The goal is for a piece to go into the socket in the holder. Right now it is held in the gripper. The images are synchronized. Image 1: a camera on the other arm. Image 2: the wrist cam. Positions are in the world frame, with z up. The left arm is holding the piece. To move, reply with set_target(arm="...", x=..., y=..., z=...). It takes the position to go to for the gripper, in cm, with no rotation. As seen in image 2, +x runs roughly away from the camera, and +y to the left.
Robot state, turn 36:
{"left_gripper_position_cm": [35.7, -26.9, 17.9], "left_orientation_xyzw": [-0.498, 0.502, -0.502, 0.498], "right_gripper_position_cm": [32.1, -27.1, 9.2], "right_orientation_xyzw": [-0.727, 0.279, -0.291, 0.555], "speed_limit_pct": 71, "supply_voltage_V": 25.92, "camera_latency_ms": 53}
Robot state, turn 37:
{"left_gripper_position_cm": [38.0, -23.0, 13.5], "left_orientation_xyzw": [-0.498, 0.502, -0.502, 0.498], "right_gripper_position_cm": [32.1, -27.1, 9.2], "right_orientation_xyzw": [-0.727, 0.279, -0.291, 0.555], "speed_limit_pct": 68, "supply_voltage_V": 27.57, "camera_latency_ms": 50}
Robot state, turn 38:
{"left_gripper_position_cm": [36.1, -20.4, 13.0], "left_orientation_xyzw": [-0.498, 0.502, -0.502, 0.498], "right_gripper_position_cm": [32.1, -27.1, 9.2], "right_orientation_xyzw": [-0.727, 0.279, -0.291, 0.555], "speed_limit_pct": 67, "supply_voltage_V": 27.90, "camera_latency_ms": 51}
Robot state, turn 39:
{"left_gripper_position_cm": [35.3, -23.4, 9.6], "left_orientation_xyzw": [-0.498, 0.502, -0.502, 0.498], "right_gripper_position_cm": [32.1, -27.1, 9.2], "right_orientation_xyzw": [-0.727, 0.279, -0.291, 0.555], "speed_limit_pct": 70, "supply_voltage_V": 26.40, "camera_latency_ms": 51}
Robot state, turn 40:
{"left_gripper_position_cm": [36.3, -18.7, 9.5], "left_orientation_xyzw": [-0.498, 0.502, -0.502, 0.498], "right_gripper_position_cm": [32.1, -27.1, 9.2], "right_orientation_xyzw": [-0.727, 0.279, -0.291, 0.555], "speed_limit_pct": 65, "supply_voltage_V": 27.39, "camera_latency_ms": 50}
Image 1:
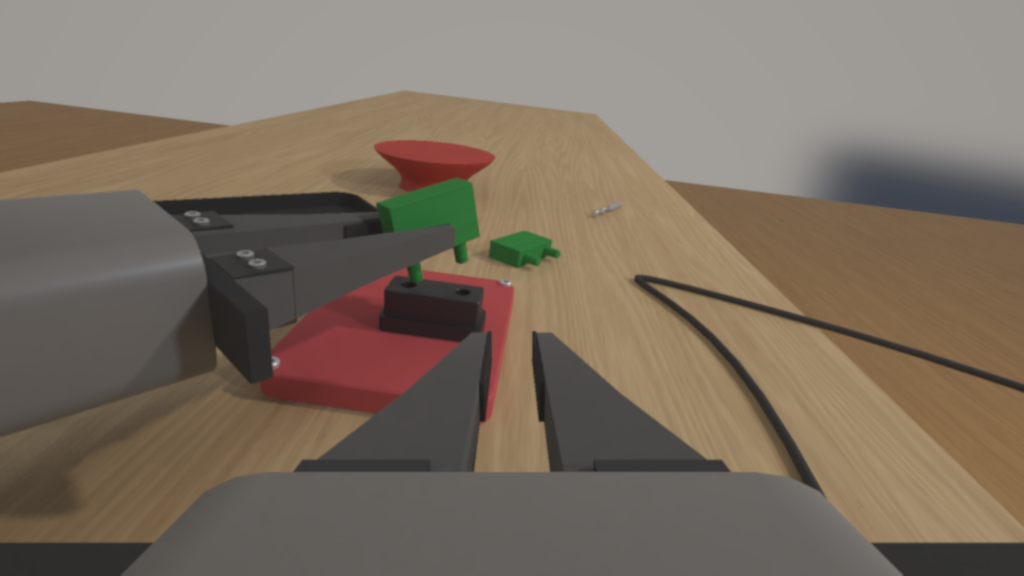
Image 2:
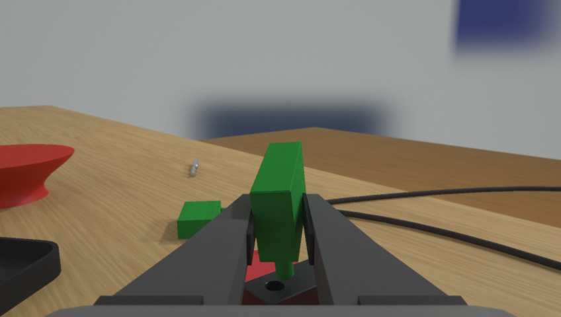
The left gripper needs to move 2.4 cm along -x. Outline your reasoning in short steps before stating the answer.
Now at [36.3, -18.7, 9.5]
Move by [-2.4, 0.0, 0.0]
x: 36.3 - 2.4 = 33.9
y: -18.7 + 0.0 = -18.7
z: 9.5 + 0.0 = 9.5
Answer: set_target(arm="left", x=33.9, y=-18.7, z=9.5)
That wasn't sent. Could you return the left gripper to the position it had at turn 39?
set_target(arm="left", x=35.3, y=-23.4, z=9.6)
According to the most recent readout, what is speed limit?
65%
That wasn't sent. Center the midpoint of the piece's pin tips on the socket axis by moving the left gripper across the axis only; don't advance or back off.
set_target(arm="left", x=35.7, y=-19.1, z=9.5)
